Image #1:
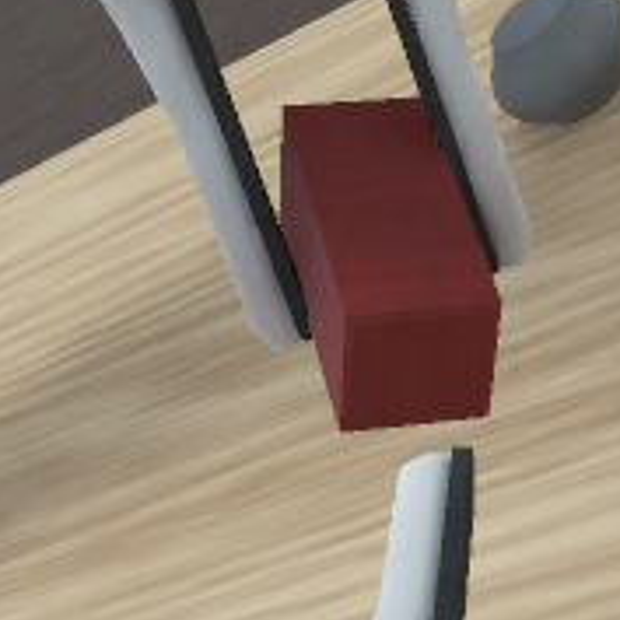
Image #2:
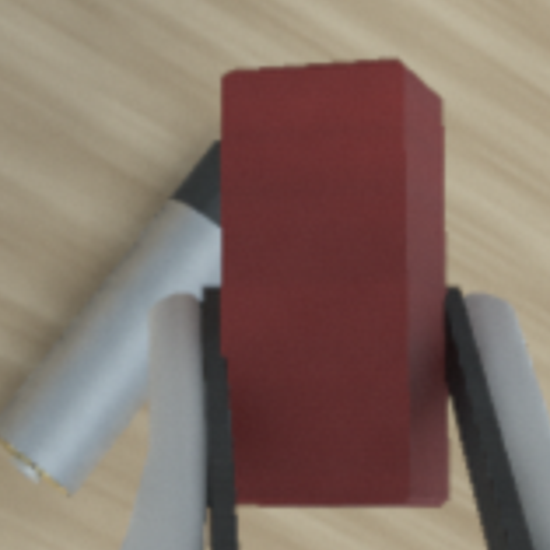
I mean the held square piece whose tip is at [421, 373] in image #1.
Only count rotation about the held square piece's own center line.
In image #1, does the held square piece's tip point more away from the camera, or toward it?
Toward

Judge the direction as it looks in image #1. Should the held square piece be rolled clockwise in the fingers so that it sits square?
No

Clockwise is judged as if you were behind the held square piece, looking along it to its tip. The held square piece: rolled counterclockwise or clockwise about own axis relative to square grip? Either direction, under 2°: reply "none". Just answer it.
Counterclockwise

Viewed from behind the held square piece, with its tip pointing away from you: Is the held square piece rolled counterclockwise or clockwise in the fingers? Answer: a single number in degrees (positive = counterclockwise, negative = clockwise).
19
